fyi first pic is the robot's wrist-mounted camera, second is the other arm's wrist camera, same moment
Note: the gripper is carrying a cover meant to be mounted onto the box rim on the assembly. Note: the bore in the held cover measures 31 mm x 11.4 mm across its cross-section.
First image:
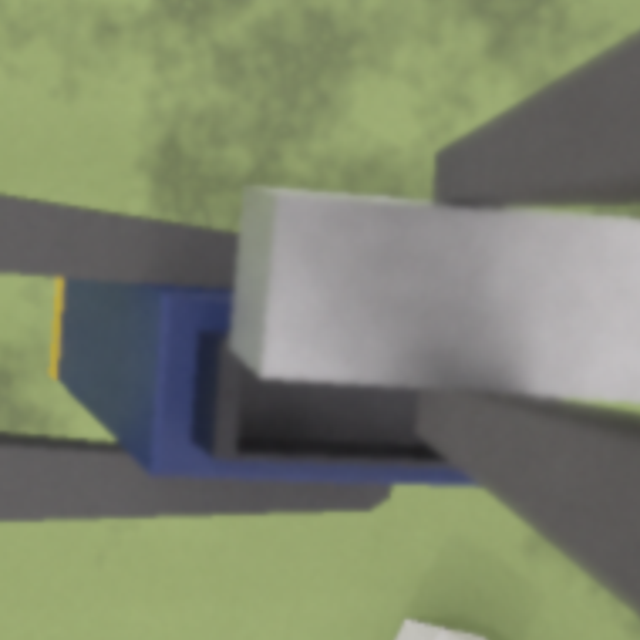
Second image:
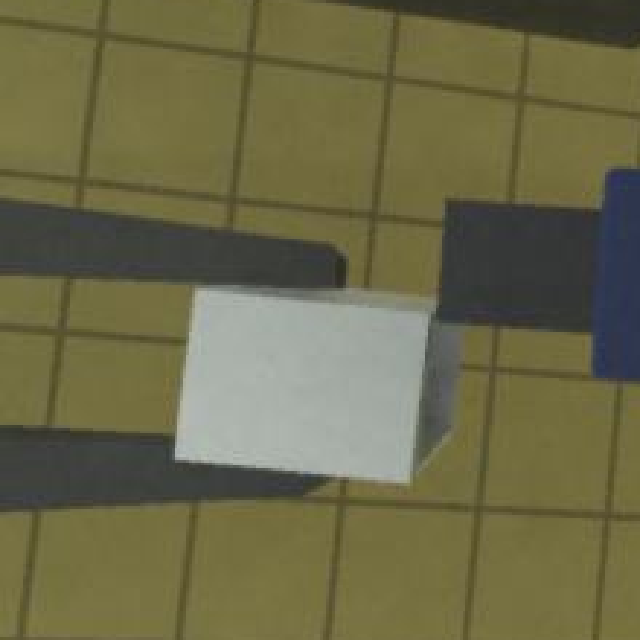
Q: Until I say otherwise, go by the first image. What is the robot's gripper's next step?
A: Tilt the cover's rear end 3° toward the top of the picture and 2° to the far side, pivoting on its leading end. Move the cover 11.2 mm toward the bottom of the picture. Then push it straight on.
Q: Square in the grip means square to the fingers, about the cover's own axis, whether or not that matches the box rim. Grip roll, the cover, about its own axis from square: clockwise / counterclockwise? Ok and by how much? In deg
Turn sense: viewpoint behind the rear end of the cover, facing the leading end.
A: 0°
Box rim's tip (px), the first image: [390, 407]
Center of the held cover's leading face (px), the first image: [431, 281]
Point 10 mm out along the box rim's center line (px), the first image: [421, 421]
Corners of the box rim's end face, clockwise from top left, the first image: [221, 340], [559, 357], [552, 472], [213, 460]
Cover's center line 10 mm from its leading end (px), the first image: [459, 291]
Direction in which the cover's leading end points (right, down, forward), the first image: [-0.17, 0.00, 0.99]
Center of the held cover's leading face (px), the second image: [443, 382]
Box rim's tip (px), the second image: [465, 261]
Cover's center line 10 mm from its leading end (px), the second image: [331, 370]
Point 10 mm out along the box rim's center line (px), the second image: [353, 253]
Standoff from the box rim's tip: 1.4 mm
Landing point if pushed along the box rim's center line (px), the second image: [459, 383]
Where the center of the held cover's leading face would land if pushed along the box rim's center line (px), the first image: [426, 280]
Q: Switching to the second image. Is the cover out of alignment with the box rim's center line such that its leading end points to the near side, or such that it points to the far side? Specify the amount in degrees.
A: 3° to the far side
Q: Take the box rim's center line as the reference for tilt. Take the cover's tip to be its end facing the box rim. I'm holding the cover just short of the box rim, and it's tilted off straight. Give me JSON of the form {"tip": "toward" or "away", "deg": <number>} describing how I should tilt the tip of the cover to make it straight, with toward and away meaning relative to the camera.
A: {"tip": "toward", "deg": 3}
